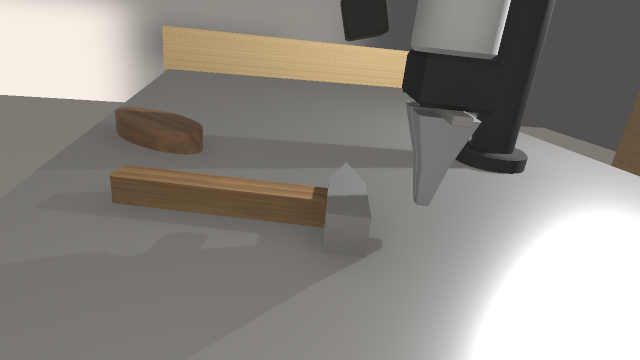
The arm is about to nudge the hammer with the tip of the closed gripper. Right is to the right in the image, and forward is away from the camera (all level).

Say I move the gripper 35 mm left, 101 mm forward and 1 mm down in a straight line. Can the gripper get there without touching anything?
Yes.
